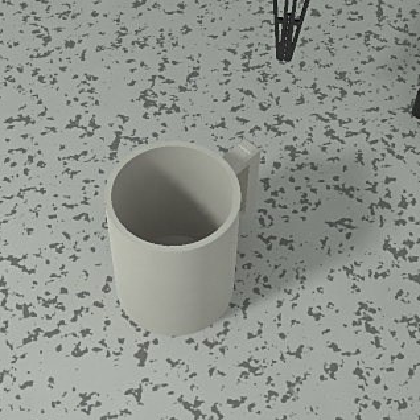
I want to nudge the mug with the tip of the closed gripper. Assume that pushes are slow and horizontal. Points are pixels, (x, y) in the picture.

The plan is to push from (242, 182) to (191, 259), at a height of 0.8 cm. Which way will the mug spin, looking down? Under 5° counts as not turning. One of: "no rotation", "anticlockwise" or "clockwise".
no rotation
